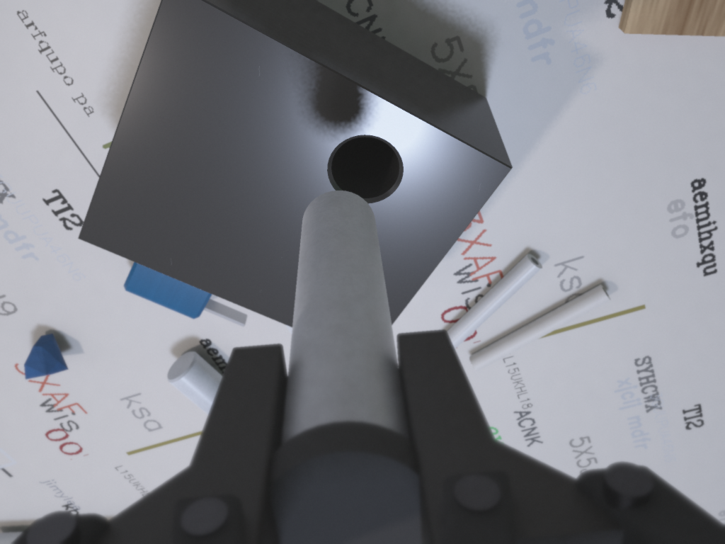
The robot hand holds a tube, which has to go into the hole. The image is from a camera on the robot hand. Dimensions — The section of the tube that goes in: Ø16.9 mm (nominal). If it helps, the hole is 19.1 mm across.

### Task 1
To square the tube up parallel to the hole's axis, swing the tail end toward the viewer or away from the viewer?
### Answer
Away
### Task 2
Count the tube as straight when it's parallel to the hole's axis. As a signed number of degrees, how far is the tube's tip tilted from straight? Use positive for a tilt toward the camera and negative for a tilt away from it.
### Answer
-8°
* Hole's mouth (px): (365, 170)
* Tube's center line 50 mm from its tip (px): (342, 345)
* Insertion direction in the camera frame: [0.01, -0.59, 0.81]
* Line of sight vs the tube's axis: 24 degrees
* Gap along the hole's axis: 34.2 mm
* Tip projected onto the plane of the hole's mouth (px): (344, 157)
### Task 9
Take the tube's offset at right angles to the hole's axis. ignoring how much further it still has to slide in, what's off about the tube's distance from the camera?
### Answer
it's too close
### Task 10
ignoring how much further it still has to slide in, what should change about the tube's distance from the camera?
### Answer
make it farther
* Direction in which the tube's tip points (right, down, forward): [-0.05, -0.47, 0.88]
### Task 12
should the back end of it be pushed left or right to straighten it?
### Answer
left
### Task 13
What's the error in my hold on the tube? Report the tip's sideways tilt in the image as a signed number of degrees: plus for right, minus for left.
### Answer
-3°
